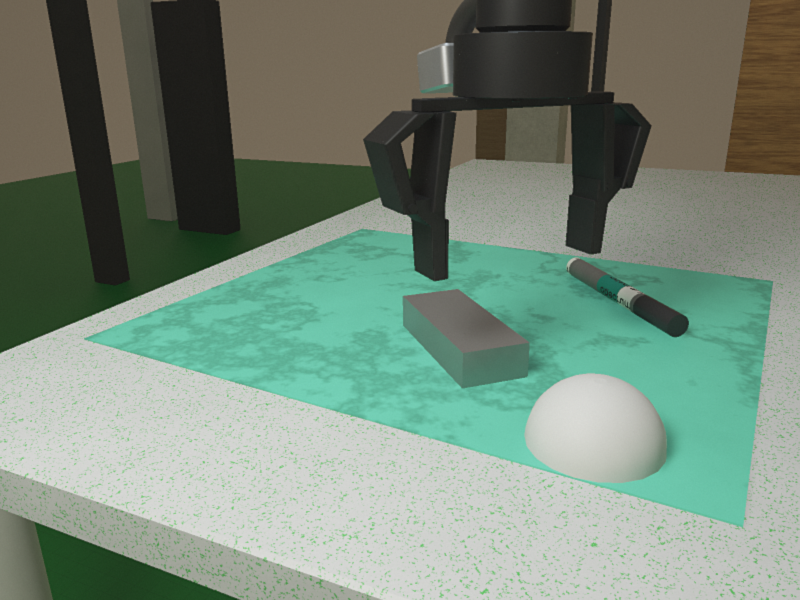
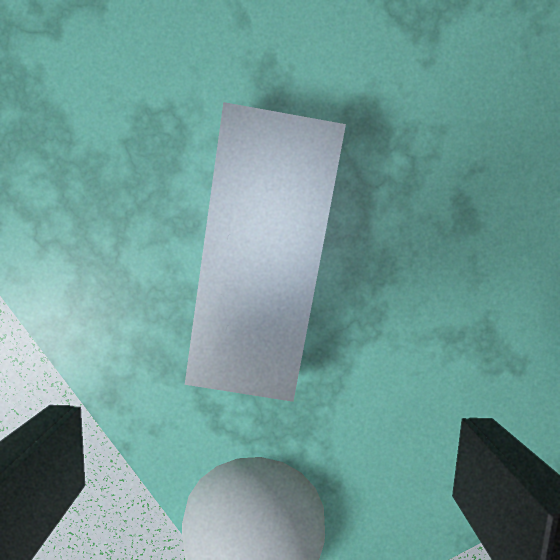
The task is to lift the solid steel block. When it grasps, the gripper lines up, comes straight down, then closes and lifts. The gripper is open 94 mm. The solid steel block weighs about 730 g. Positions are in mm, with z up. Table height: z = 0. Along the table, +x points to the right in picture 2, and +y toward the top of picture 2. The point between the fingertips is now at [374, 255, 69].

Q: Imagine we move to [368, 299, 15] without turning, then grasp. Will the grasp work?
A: Yes.
